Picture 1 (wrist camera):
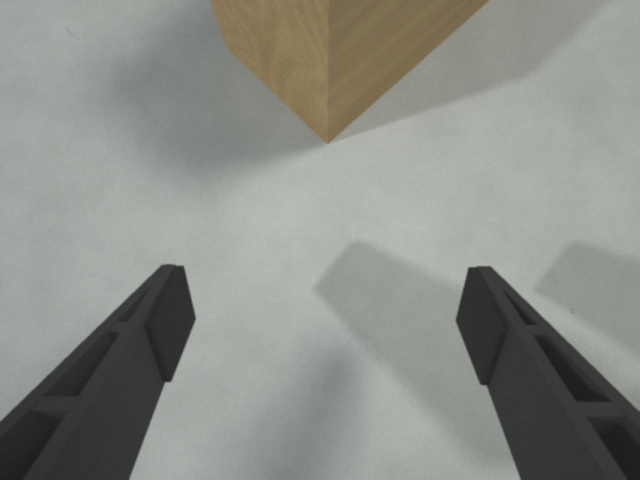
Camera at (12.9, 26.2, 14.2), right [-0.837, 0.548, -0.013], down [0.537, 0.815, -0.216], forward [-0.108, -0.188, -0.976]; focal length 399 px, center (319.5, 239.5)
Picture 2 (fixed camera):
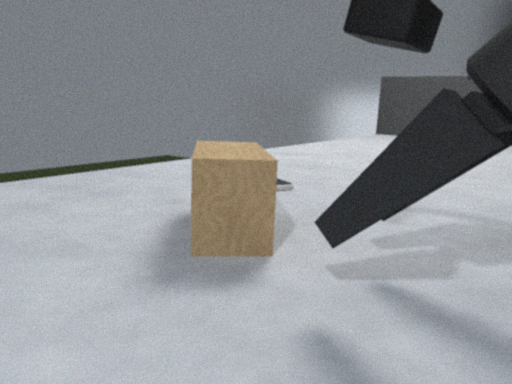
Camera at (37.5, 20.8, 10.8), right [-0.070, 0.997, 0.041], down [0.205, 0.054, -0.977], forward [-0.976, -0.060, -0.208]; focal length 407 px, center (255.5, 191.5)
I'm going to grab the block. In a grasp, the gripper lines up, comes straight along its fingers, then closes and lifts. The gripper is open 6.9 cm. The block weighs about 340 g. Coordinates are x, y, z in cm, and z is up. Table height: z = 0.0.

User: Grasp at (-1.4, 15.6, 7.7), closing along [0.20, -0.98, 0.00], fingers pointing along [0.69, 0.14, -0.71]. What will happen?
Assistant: It slips out as the fingers close.
